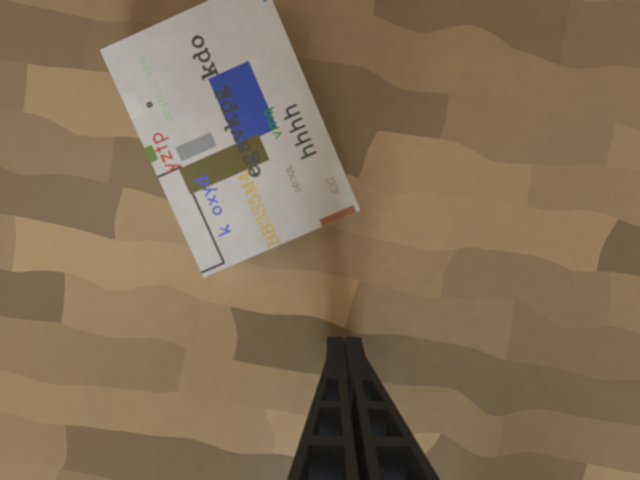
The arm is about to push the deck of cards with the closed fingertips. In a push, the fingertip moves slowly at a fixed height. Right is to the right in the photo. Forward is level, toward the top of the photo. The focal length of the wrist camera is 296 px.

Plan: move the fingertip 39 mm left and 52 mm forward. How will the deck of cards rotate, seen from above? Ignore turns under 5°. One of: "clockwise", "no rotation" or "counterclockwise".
clockwise

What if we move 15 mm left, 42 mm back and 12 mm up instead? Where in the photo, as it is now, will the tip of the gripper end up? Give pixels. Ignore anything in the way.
(305, 479)

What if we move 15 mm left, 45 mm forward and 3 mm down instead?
(305, 241)
